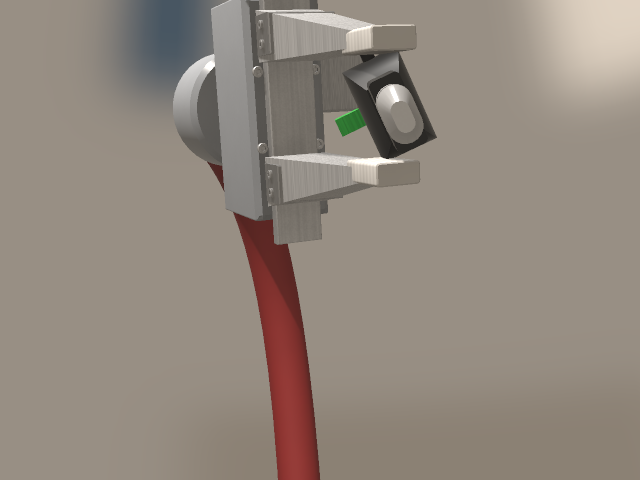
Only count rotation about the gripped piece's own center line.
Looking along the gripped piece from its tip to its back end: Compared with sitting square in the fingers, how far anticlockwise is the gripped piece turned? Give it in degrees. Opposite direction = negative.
23
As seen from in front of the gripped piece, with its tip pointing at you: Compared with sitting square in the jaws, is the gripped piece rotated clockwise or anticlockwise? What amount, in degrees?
23° anticlockwise
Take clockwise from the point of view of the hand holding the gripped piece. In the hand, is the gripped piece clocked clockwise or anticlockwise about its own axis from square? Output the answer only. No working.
Clockwise
